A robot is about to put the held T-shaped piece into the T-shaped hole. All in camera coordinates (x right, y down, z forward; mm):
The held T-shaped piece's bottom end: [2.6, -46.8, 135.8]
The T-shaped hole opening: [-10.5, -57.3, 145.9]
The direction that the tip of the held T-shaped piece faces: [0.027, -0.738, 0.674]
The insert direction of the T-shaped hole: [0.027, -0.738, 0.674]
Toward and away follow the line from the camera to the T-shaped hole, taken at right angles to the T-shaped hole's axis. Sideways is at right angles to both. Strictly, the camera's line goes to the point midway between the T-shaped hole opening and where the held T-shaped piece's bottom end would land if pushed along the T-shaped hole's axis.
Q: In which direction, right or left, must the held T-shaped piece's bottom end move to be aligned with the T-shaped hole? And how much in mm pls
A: 13 mm left
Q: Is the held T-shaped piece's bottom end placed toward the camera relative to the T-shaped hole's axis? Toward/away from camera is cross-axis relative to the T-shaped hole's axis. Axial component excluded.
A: Yes
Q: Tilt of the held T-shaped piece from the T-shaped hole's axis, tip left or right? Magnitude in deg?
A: 0°
